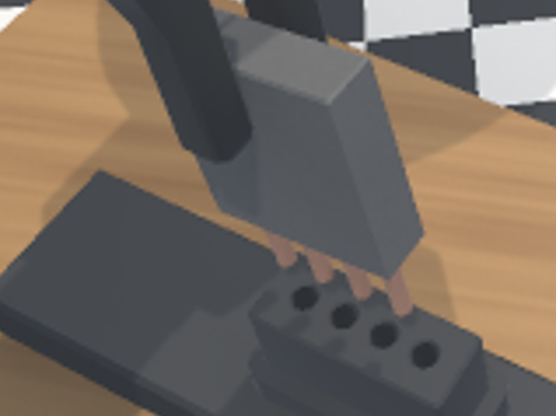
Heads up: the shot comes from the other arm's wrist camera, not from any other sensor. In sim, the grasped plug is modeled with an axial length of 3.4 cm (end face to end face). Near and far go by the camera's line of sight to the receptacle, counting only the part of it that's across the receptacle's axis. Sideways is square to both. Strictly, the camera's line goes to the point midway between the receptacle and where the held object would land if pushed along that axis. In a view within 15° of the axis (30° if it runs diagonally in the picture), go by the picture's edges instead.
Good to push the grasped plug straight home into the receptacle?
No. Swing the grasped plug's rear end 3.0° to the right and 6.7° nearer to the camera, pivoting on its leading end. Shift the grasped plug 0.7 mm to the right and 2.9 mm nearer to the camera. Then guide it straight in.
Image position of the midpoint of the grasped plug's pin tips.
(344, 283)
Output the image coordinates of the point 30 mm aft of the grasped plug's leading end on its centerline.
(266, 82)
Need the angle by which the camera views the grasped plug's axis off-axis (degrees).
39.9°
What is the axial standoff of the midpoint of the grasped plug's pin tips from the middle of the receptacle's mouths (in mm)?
4.4 mm
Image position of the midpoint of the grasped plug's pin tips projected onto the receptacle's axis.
(357, 303)
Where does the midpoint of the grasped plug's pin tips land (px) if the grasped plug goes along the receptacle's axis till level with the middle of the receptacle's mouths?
(350, 304)
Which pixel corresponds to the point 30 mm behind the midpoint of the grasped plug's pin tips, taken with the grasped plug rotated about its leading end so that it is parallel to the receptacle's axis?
(291, 103)
